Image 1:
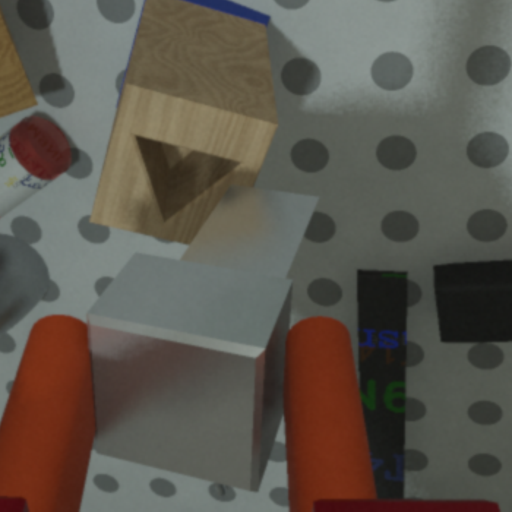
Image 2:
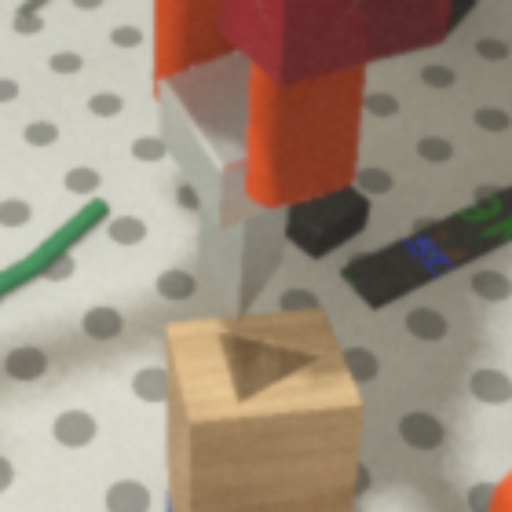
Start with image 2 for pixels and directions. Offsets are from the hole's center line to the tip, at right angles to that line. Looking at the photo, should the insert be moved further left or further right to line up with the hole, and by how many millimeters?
Further right, 5.2 mm
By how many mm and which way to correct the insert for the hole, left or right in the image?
5.2 mm right
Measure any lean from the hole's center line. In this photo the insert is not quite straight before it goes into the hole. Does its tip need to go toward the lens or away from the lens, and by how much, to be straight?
Toward the lens, 19°
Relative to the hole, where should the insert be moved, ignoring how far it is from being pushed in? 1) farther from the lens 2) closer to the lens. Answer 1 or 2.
2
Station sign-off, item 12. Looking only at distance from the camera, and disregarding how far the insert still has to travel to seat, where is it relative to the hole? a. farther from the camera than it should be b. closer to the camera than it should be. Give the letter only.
a
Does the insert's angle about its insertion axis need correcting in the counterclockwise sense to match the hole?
No.
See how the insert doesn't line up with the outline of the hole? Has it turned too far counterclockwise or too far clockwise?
counterclockwise
